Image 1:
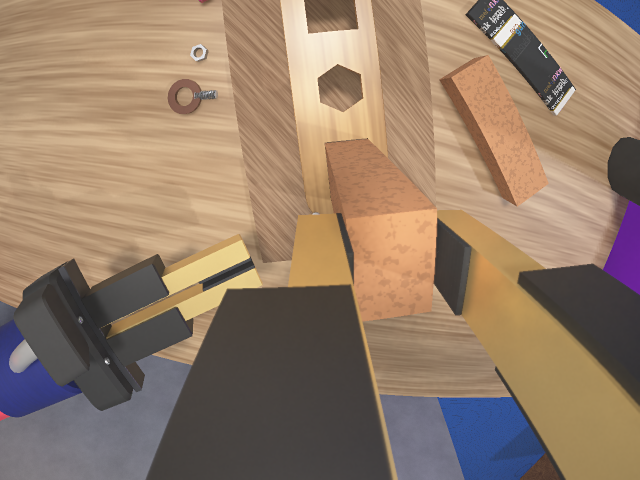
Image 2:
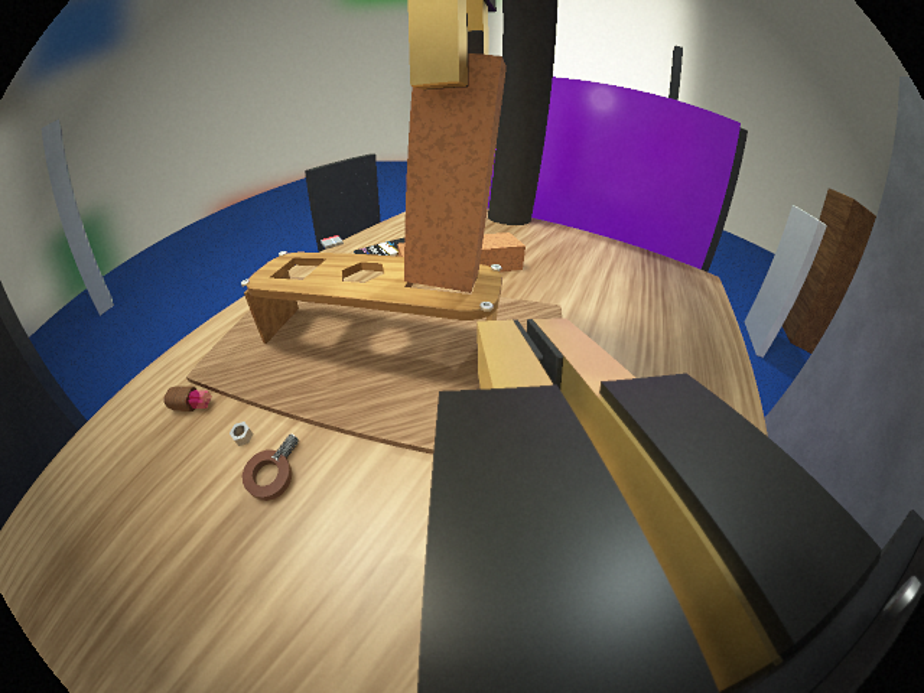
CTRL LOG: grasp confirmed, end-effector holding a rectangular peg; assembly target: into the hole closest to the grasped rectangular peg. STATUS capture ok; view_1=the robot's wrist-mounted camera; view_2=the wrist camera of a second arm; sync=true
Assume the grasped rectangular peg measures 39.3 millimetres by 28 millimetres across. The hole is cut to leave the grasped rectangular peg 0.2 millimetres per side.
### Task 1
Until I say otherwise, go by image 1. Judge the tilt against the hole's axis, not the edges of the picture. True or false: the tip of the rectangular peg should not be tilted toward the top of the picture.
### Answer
True
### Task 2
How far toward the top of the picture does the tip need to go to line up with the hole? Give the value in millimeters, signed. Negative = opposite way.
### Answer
0.0
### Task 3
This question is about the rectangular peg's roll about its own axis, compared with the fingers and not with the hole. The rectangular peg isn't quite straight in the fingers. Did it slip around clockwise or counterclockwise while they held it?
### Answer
It slipped around counterclockwise, 4.6 degrees.
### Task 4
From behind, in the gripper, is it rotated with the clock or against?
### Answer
against
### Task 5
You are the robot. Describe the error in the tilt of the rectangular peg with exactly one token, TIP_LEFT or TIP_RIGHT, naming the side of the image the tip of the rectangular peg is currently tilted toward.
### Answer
TIP_LEFT
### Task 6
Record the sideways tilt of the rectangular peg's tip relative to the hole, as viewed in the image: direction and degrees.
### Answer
Left, 1.9°
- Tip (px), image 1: (349, 170)
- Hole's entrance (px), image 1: (349, 169)
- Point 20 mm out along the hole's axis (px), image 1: (351, 175)
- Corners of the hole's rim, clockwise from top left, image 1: (324, 142), (367, 138), (372, 196), (331, 200)
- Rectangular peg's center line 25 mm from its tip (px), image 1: (354, 181)
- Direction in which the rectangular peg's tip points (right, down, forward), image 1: [-0.04, -0.44, 0.90]
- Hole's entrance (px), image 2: (443, 278)
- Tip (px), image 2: (443, 276)
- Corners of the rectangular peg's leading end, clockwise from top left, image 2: (418, 262), (478, 272), (471, 293), (404, 281)
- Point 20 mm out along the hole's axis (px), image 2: (442, 248)
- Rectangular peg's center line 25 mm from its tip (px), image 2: (446, 237)
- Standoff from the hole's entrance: 1.9 mm
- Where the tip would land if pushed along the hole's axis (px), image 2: (443, 279)
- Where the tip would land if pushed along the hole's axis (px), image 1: (349, 169)
